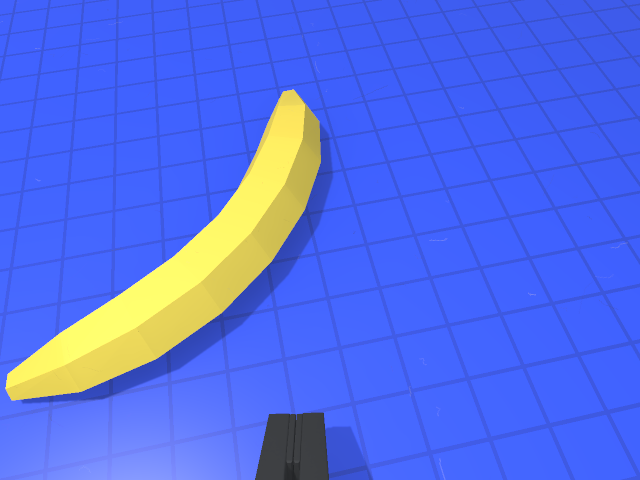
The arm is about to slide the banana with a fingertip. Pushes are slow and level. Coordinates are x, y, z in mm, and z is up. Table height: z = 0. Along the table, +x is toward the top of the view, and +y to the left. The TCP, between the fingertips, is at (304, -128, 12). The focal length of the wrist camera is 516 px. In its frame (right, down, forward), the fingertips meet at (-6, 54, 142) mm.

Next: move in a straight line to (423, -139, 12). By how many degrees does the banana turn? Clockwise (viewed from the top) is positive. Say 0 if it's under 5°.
0
